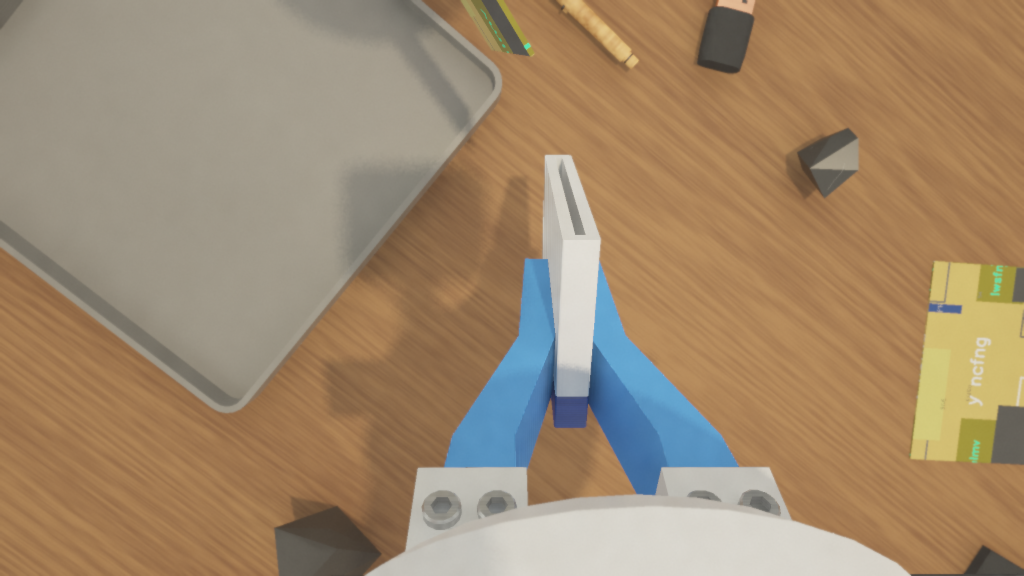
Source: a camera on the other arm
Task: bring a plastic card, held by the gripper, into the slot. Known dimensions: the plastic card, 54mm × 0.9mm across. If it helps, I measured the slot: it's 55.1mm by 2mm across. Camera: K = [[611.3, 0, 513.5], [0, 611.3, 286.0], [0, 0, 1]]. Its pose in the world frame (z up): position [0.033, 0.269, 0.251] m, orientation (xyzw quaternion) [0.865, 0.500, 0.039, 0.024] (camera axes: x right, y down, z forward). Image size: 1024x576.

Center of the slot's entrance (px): (567, 189)
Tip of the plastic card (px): (509, 52)
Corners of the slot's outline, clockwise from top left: (555, 157), (562, 158), (585, 234), (574, 234)
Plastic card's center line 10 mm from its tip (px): (481, 6)
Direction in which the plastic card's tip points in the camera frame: [0.54, 0.74, 0.39]
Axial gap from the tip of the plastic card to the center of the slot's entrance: 29.3 mm
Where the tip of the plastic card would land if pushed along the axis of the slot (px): (508, 191)
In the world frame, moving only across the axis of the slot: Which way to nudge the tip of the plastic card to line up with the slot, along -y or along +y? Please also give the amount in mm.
+y, 11.9 mm
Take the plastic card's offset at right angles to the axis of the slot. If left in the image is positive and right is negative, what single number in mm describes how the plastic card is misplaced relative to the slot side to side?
+13.3 mm
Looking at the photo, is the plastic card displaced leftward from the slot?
Yes
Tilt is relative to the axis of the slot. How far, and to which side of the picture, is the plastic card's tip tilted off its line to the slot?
33° to the right
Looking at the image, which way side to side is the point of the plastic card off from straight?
Right
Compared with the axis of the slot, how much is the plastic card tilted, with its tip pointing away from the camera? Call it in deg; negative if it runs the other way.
+3
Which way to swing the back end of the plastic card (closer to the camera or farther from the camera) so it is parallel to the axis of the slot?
Farther
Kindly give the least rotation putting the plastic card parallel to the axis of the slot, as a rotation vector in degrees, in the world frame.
[-11, 7, -31]
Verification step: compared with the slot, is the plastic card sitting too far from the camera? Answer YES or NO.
NO
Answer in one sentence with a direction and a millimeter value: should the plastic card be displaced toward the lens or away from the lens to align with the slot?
It should be displaced 2.2 mm away from the lens.
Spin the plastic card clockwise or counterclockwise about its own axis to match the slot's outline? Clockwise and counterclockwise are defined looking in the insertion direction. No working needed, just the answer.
Clockwise
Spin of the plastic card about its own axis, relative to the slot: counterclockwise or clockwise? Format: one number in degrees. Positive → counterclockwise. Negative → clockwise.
+10
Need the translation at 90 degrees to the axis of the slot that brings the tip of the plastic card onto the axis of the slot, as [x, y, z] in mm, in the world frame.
[6.2, 11.9, -0.9]
